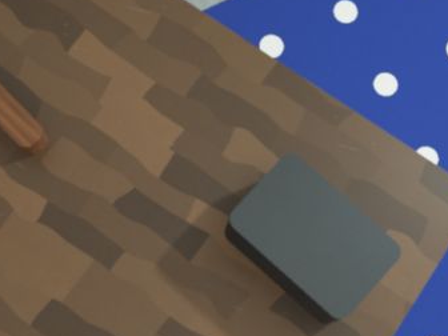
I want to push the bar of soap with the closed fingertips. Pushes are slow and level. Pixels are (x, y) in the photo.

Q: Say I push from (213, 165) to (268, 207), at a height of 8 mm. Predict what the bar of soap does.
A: It slides along with almost no turn.
